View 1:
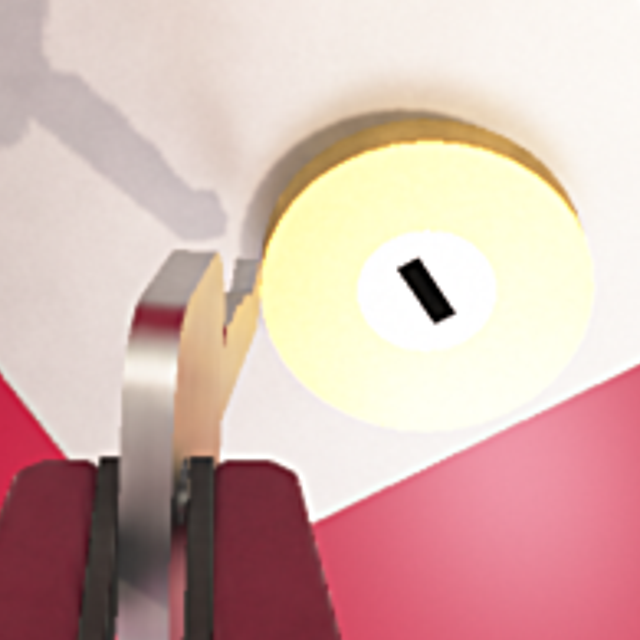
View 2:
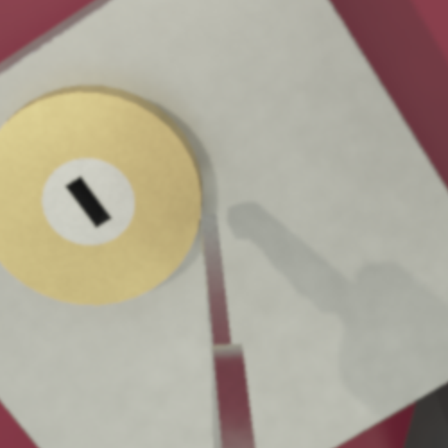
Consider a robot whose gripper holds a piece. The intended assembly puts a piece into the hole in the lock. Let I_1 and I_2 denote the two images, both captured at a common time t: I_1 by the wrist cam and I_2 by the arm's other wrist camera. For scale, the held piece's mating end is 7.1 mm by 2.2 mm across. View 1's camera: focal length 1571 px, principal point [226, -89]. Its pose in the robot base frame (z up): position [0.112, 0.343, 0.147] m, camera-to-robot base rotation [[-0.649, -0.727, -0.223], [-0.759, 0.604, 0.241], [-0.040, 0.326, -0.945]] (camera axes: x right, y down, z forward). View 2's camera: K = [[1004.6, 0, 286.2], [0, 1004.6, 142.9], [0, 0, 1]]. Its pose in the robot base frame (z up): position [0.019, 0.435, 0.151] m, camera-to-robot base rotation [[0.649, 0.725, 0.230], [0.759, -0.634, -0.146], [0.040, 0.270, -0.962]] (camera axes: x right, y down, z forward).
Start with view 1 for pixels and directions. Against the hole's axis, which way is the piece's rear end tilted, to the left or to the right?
left
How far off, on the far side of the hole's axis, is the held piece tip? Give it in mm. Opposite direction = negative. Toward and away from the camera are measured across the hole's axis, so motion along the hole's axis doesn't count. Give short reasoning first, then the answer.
View 1: tip at [250, 282], hole at [426, 291]
View 2: tip at [208, 221], hole at [88, 202]
Let g be the gap along the axis, d the offset away from view 1's camera, and s the offset to the right in view 1
s ≈ -16.8 mm
In view 1 it looks -2.8 mm out along the axis: 0.54 g + 0.84 d + 0.08 s = -2.8
In view 2 it looks -4.2 mm out along the axis: 0.36 g - 0.81 d + 0.46 s = -4.2
Solving: g = 2.4 mm, d = -3.3 mm
=> -3.3
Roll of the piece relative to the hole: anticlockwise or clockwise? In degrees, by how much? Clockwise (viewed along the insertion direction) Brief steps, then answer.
Across its tip, its midline runs from [238, 281] to [261, 282]
Matched to the hole, that would run from [240, 287] to [259, 276]
So it's rolled about 32° clockwise
=> clockwise, 32 degrees
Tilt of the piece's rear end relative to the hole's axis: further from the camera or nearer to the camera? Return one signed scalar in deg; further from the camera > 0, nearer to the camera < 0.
-18
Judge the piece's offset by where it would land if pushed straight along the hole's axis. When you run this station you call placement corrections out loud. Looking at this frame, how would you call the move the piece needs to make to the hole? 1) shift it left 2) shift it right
2
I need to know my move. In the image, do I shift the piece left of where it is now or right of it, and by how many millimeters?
Right of it, 16.8 mm
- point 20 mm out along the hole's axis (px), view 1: [445, 421]
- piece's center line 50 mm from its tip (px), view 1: [162, 479]
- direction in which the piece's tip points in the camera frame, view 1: [0.13, -0.02, 0.99]
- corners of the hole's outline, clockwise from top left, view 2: [64, 185], [80, 175], [112, 218], [96, 228]
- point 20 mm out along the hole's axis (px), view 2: [64, 255]
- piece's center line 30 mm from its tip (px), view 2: [223, 379]
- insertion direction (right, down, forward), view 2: [-0.04, -0.27, 0.96]
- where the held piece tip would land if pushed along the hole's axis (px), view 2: [208, 214]
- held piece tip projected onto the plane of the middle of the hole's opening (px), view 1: [250, 267]
